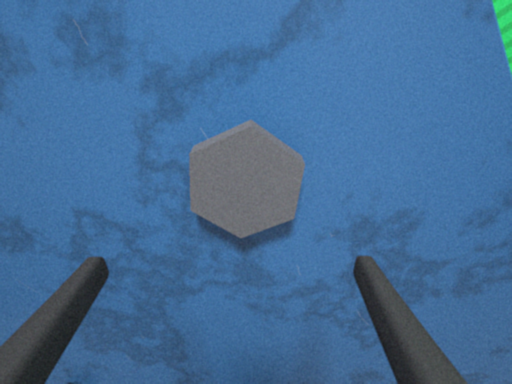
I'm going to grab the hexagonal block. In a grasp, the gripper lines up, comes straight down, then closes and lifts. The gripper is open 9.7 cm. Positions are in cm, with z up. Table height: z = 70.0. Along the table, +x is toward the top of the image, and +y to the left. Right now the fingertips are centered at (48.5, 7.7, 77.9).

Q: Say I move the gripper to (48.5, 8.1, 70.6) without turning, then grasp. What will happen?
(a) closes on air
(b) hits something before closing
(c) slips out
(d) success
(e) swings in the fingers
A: d
